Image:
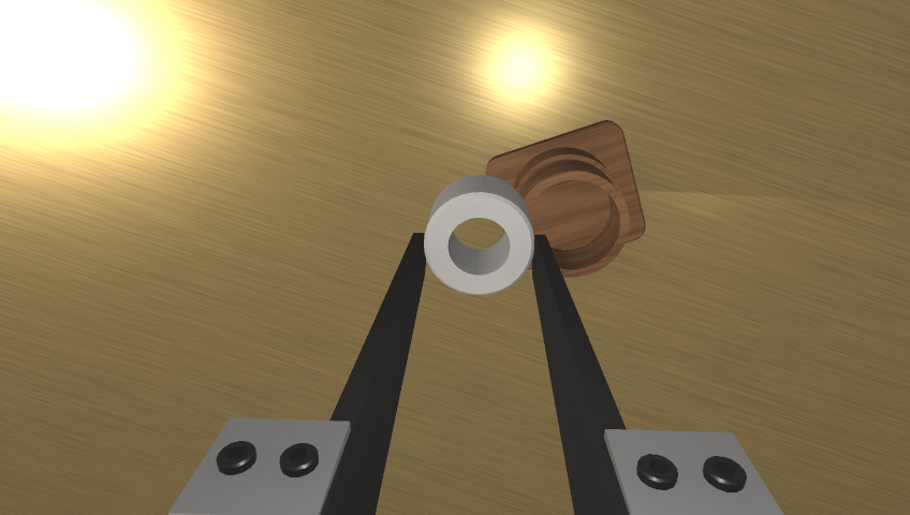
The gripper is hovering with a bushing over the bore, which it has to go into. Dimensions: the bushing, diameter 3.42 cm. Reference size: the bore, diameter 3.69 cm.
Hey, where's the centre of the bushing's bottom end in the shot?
(479, 223)
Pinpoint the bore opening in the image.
(572, 226)
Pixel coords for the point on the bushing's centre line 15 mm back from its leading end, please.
(479, 239)
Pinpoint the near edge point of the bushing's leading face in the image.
(473, 175)
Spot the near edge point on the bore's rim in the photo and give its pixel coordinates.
(569, 180)
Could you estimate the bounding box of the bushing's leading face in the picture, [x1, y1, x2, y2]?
[430, 175, 528, 268]
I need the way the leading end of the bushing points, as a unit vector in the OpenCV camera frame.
[0.05, -0.39, 0.92]
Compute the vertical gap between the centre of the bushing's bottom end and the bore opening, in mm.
28.2
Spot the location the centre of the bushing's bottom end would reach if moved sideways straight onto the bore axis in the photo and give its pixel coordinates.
(580, 250)
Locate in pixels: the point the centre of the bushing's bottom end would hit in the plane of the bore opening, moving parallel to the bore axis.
(483, 202)
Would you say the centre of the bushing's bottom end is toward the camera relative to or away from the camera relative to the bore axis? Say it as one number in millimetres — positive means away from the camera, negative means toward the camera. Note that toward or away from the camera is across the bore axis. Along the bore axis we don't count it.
-12.7
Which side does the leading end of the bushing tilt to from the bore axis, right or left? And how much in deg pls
3° left
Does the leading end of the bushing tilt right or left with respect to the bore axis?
left
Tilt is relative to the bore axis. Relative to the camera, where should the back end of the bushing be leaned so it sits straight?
Toward the camera
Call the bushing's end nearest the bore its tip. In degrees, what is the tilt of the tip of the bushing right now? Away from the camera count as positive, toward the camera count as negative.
-3°
